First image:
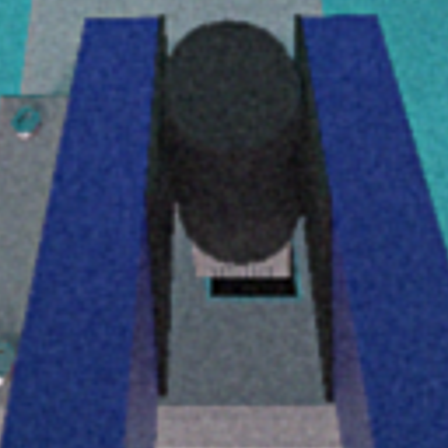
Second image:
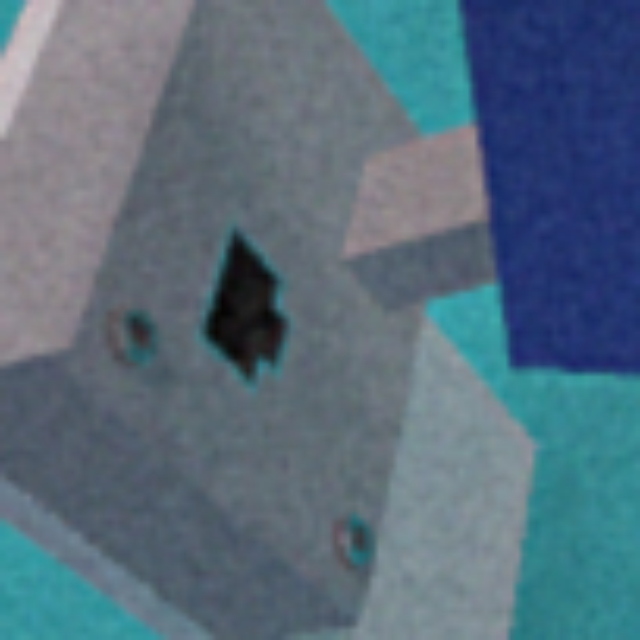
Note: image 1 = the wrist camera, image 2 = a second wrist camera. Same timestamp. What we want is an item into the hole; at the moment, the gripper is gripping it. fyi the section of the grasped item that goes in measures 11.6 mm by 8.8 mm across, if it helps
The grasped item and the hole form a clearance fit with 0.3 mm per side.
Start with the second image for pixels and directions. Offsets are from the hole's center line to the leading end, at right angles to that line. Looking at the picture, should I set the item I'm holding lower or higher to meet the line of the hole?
lower
